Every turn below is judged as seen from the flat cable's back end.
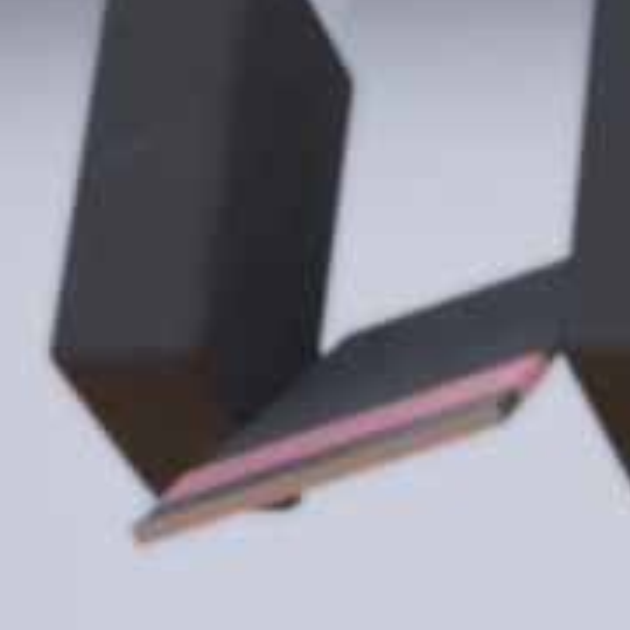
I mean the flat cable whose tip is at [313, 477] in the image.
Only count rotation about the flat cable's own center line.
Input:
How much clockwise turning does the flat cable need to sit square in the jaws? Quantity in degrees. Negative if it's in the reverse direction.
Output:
-18
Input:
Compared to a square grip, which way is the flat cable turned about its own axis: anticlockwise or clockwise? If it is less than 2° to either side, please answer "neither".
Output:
Clockwise
